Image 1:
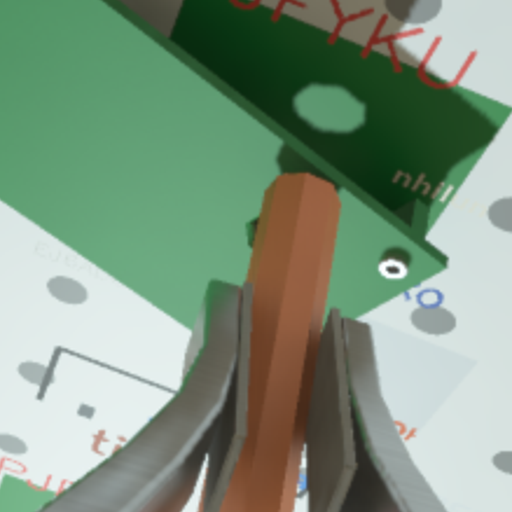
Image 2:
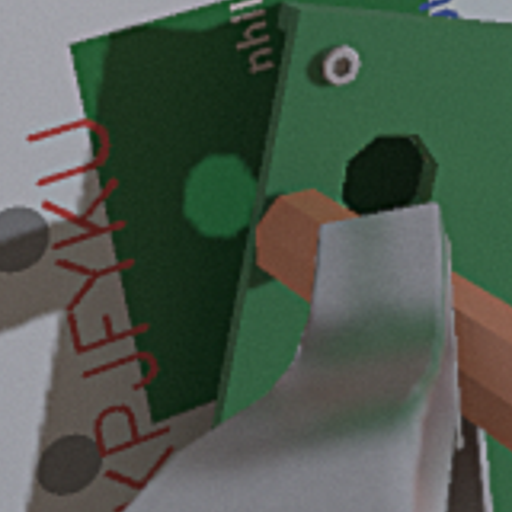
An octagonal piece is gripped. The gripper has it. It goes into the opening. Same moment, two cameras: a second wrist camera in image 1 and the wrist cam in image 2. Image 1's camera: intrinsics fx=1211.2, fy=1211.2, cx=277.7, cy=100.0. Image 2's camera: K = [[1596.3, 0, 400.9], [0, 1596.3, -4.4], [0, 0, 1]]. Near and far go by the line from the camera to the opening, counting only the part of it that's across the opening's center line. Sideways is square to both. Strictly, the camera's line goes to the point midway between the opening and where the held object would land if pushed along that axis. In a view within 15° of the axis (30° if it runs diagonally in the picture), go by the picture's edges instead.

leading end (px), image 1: [303, 194]
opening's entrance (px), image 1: [285, 238]
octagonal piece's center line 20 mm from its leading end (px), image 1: [281, 315]
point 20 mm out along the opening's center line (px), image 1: [256, 346]
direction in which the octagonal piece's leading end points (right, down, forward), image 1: [0.16, -0.72, 0.68]
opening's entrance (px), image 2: [388, 183]
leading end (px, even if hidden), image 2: [297, 235]
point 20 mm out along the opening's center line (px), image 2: [474, 252]
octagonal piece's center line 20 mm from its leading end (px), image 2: [386, 294]
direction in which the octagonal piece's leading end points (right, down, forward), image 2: [-0.49, -0.16, 0.85]
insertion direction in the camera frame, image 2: [-0.44, -0.25, 0.86]
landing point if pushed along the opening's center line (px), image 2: [289, 228]
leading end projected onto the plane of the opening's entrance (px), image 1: [306, 184]
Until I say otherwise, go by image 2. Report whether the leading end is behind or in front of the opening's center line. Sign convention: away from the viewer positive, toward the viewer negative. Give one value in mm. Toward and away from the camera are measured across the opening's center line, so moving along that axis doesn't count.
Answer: -6
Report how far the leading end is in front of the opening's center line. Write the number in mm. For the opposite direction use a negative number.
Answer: 6
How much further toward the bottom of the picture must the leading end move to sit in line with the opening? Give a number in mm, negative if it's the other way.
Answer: -11
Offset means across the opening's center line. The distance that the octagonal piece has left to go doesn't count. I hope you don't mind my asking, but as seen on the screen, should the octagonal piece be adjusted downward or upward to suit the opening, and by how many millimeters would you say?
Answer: Upward, 11 mm
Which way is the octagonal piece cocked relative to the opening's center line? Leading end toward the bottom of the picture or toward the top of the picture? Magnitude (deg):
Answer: 5.8° down
